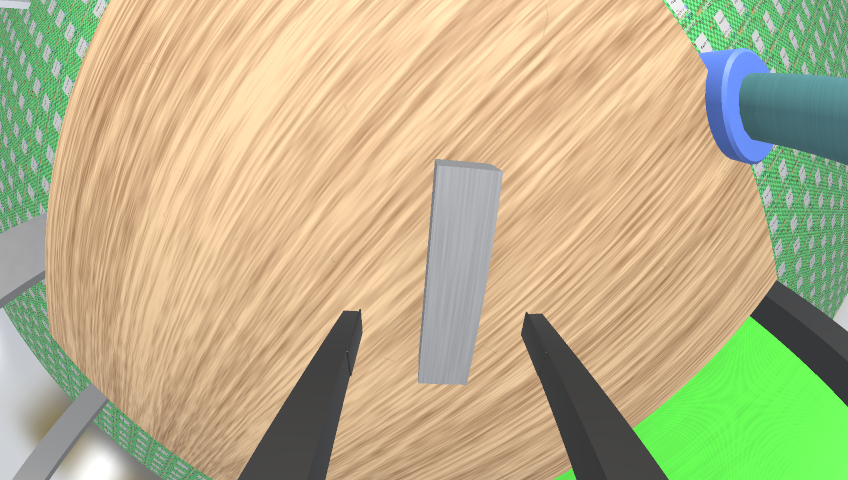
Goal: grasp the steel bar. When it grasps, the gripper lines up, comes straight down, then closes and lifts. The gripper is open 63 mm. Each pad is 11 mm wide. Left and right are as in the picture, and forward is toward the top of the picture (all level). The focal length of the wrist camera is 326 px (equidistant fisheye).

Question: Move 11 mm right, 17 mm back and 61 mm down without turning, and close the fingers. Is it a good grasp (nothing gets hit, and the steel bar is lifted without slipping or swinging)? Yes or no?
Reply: Yes
